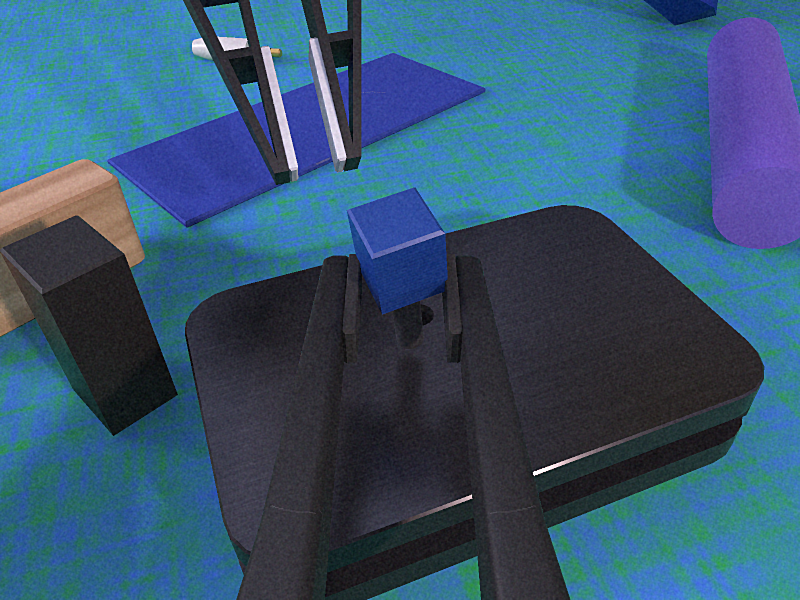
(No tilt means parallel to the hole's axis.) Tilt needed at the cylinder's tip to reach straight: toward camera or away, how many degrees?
Toward, 9.4°

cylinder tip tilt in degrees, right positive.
3.4

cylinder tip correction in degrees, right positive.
-3.4

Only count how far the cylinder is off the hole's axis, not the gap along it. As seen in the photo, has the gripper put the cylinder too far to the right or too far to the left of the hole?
It has put it too far to the left.

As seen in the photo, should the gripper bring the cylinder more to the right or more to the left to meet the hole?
It should bring it more to the right.

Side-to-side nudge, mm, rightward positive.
1.5 mm

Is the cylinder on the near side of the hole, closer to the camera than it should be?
Yes
